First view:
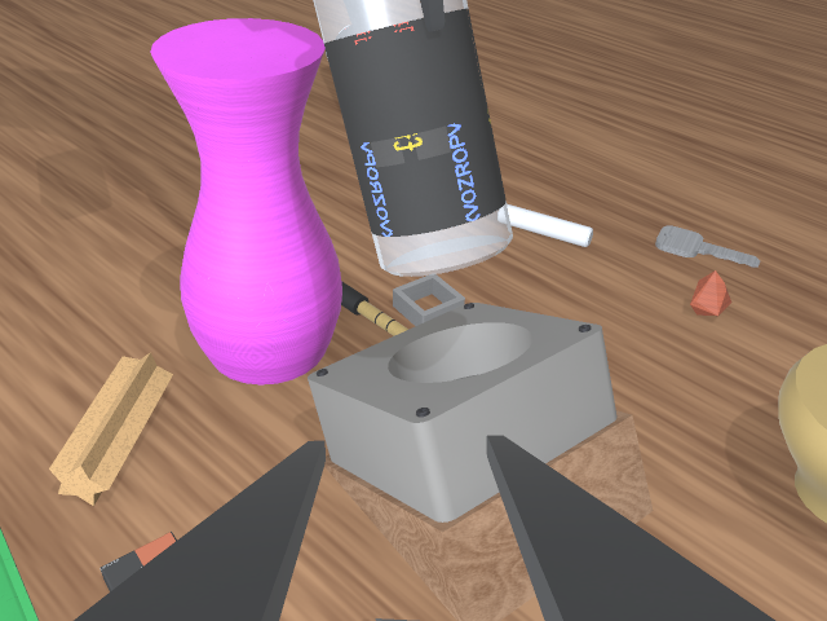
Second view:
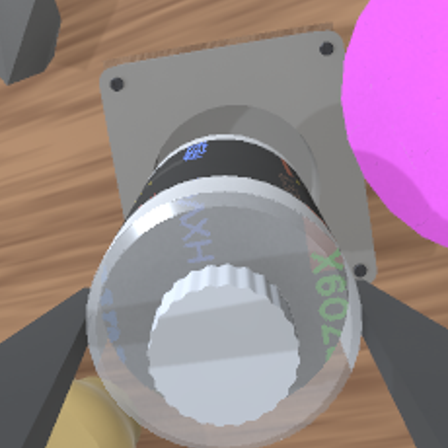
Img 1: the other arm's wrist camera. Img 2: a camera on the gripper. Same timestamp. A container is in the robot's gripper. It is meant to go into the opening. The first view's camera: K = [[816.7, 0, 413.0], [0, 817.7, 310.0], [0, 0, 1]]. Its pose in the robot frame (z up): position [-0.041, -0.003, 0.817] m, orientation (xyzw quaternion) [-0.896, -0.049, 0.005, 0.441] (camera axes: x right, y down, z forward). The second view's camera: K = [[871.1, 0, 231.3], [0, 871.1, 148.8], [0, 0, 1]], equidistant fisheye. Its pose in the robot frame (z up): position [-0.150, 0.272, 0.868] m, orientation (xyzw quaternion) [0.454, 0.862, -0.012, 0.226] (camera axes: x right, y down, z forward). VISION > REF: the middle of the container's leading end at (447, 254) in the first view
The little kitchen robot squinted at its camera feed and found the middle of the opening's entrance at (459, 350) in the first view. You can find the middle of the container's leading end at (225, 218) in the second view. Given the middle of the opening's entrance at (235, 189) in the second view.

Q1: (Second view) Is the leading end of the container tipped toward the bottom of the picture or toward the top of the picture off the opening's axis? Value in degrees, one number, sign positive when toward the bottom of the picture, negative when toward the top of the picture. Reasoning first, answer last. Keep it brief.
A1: Leading end at (225, 218)
50 mm back along its center line: (224, 264)
If it were straight, that would be at (227, 266)
The difference has a component of 1.5 px toward the top of the picture
At about 4.53 px/mm, that's 1.5 / 4.53 = 0.3 mm
Its rear end leans asin(0.3 / 50) = 0° that way
Answer: 0

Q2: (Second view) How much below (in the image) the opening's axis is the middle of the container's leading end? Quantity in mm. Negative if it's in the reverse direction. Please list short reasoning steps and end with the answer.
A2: Leading end at (225, 218), opening at (235, 189)
Gap along the axis ≈ 35.8 mm
Pushed straight in, it lands at (224, 195)
Its miss has a component of 5.5 px toward the bottom of the picture
Scale that way ≈ 3.18 px/mm
Offset = 5.5 / 3.18 = 1.7 mm
Answer: 1.7
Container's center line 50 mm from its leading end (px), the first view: (414, 107)
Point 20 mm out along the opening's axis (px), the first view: (447, 298)
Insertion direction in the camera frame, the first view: [0.22, 0.93, 0.29]
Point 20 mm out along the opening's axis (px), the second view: (237, 201)
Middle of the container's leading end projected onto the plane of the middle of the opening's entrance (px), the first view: (468, 351)
